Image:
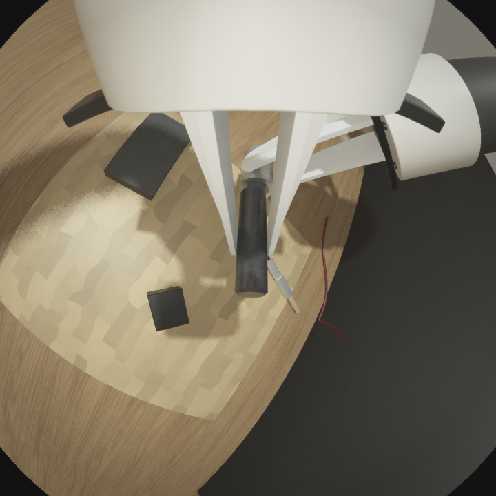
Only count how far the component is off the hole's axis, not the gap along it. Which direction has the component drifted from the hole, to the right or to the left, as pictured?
It has drifted to the left.

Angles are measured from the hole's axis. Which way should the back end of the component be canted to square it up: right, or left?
It should be canted left.
